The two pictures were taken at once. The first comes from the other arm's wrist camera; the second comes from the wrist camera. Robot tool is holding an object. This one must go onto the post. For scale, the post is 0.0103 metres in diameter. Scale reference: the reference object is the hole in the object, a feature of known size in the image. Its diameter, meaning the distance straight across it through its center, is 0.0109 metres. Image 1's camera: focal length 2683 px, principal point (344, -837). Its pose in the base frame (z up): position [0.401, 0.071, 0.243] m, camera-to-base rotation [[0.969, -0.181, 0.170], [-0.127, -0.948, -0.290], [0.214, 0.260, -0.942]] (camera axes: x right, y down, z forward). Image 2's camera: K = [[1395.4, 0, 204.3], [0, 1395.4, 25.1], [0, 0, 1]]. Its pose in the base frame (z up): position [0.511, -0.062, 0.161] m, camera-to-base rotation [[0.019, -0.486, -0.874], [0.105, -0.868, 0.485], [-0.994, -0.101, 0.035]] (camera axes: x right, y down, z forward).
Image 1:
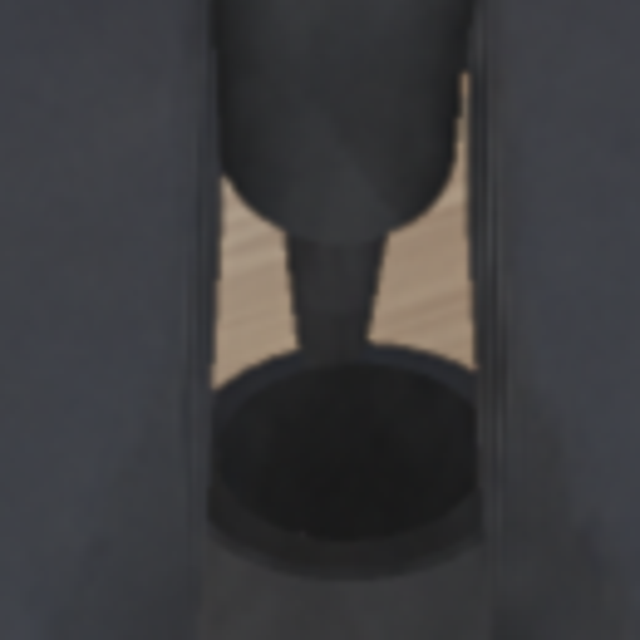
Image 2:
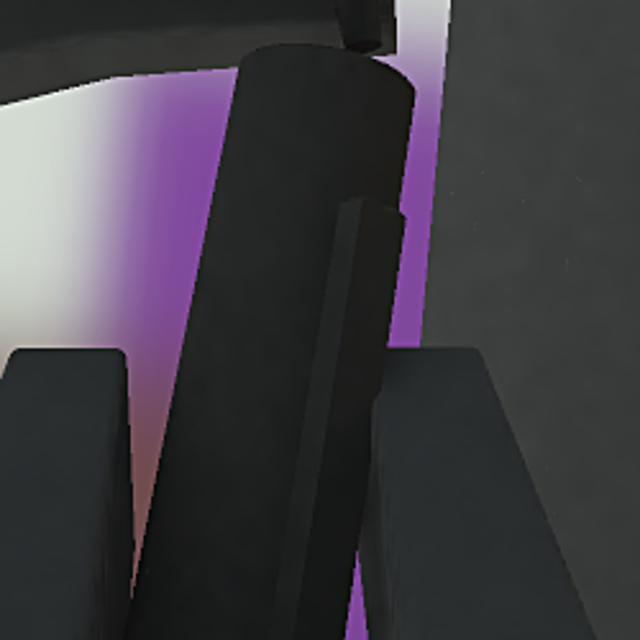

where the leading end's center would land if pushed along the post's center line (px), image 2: (322, 50)
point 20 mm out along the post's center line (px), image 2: (405, 286)
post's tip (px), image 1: (332, 334)
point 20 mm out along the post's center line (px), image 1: (321, 638)
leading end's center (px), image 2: (327, 78)
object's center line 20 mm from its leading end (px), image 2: (284, 320)
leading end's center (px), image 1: (353, 447)
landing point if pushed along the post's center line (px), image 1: (354, 406)
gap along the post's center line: 2.5 mm

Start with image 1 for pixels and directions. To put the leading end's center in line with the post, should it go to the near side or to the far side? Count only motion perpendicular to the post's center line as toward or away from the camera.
far side

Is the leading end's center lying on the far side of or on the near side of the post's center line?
near side
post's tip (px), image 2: (363, 46)

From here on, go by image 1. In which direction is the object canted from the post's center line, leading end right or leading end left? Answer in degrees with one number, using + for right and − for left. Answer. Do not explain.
-4

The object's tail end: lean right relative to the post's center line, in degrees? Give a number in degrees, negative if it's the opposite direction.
4

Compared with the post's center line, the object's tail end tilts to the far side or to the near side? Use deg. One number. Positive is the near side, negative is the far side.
18

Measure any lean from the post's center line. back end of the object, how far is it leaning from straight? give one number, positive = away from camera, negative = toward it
-18°
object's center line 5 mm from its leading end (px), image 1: (356, 557)

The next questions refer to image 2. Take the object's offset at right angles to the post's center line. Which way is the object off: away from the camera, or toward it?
toward

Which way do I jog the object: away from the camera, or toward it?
away
